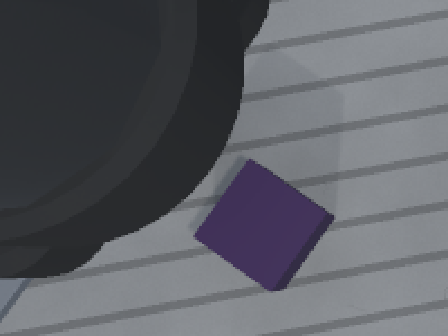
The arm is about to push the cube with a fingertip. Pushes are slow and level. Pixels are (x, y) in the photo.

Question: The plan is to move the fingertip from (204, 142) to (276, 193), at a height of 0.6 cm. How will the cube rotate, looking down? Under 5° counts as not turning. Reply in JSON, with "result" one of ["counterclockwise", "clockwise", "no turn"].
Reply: {"result": "clockwise"}
